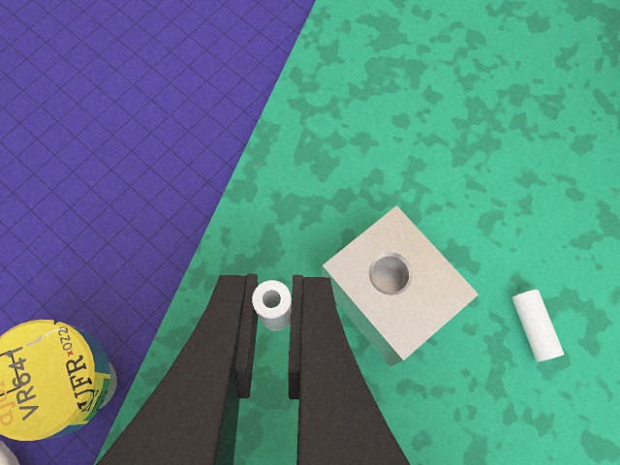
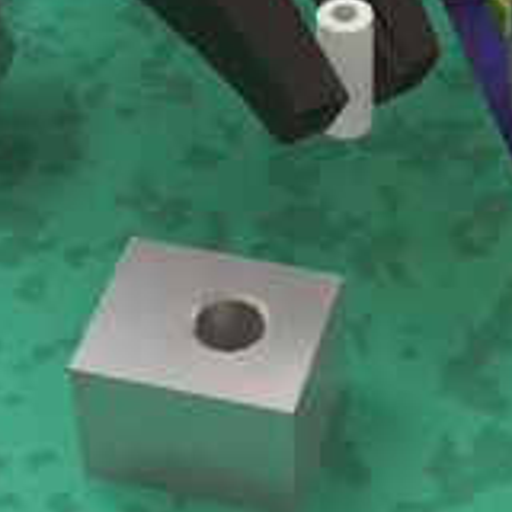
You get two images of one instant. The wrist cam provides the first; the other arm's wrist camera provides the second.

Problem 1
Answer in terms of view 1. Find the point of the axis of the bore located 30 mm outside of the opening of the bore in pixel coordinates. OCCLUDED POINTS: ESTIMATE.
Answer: [410, 242]

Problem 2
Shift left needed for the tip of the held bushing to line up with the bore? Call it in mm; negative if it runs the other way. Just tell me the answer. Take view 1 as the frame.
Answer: -30.4

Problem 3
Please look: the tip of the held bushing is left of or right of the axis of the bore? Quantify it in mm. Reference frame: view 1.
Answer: Left, 30.4 mm

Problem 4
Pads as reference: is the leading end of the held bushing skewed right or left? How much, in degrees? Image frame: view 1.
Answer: 0.0°

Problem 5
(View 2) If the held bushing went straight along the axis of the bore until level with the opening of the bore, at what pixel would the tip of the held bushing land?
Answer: [345, 186]

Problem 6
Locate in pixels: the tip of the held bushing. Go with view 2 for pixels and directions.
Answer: [345, 120]

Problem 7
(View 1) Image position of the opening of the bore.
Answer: [390, 273]

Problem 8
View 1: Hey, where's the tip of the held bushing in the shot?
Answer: [276, 314]

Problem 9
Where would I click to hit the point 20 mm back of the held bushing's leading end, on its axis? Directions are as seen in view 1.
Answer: [271, 299]

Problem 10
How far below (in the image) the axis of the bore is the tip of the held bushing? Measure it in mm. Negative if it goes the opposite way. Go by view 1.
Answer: +13.3

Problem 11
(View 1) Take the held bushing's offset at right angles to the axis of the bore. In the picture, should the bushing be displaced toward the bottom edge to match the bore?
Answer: No

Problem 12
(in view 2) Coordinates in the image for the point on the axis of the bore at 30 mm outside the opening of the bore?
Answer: [220, 168]

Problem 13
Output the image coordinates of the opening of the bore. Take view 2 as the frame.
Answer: [229, 321]

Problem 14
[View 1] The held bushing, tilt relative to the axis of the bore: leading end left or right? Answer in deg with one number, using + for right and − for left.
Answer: 0.0

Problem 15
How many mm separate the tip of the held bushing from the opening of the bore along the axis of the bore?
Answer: 13.4 mm

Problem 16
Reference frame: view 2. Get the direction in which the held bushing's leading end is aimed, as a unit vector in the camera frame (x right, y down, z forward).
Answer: [0.01, 0.70, 0.72]

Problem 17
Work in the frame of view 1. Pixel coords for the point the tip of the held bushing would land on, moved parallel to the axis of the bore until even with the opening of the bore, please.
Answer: [279, 322]

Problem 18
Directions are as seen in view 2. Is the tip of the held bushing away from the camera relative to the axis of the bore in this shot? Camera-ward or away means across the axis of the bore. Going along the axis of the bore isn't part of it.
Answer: Yes
